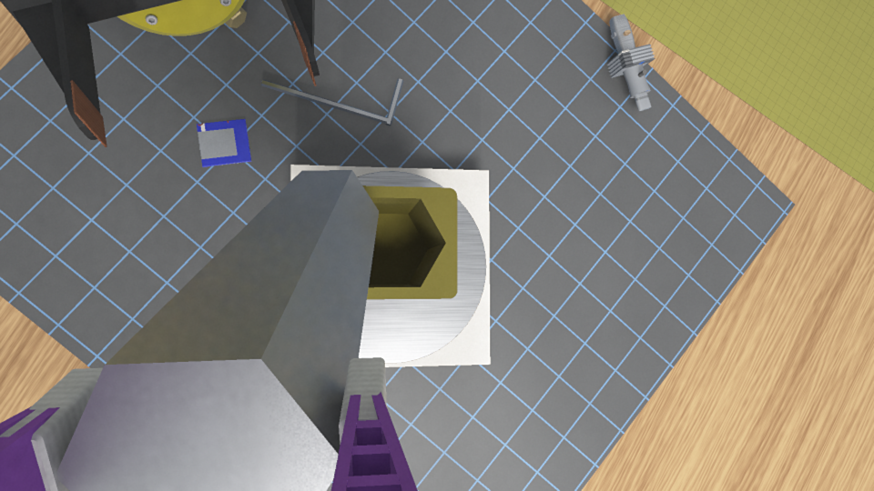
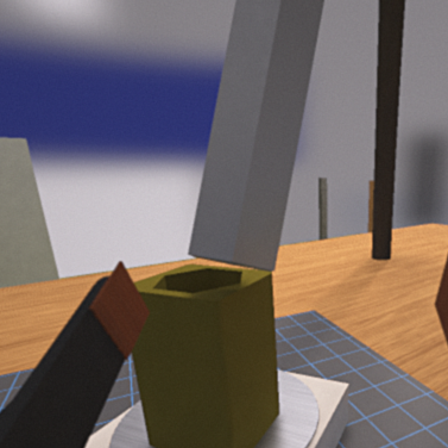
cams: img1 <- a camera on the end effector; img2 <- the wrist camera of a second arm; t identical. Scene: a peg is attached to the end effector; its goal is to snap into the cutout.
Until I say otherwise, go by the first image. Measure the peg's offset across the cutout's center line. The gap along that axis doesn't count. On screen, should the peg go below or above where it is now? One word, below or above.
below
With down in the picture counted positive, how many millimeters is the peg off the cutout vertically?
-10.9 mm
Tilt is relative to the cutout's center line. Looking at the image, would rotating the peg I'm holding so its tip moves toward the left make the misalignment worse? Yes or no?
No
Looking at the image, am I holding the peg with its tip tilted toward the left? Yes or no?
No
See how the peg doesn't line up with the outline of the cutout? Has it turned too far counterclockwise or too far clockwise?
counterclockwise
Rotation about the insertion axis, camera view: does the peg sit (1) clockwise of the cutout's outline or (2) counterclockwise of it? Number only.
2
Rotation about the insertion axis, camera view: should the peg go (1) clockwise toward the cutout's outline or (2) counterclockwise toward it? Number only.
1
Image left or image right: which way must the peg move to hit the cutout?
Image right
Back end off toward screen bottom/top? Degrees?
Toward screen bottom, 21°
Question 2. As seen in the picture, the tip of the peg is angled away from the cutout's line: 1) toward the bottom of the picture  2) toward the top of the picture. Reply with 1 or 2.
2
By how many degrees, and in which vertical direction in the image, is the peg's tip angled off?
21° up
